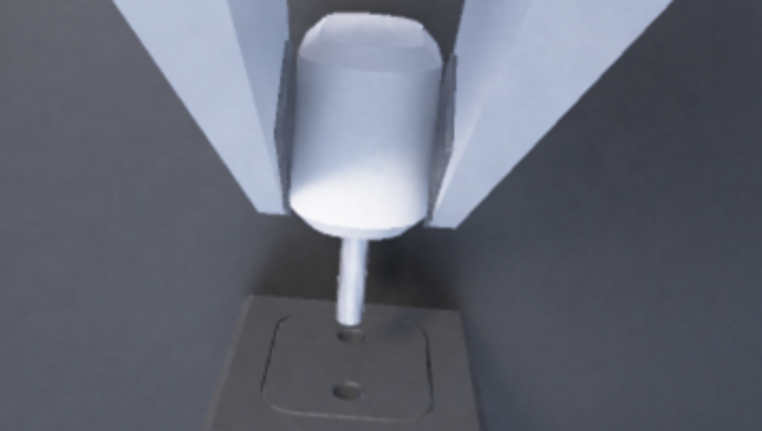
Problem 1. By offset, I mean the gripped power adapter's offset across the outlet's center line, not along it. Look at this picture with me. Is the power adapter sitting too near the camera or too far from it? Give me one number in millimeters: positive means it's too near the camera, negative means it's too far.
-2.4 mm
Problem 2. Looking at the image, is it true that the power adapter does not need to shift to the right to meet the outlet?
No
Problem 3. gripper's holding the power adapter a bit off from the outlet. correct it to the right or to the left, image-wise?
to the right
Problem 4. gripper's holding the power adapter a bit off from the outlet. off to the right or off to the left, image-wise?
to the left
